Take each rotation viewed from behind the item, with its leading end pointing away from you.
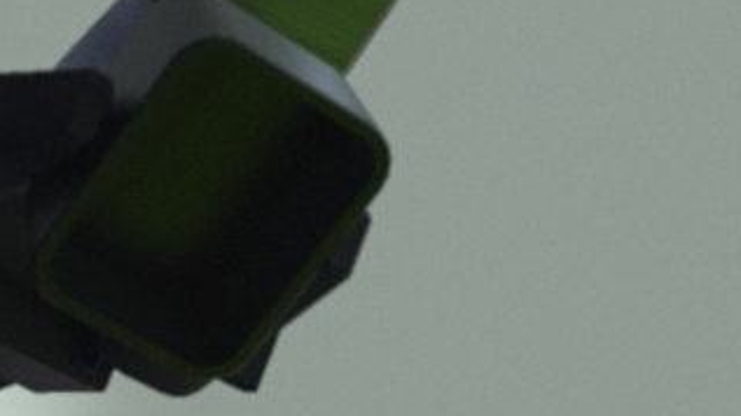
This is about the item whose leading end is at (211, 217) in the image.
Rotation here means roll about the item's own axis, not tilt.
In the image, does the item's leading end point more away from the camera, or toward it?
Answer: toward
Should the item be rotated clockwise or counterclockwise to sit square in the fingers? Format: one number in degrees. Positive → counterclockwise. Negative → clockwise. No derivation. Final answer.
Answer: -5
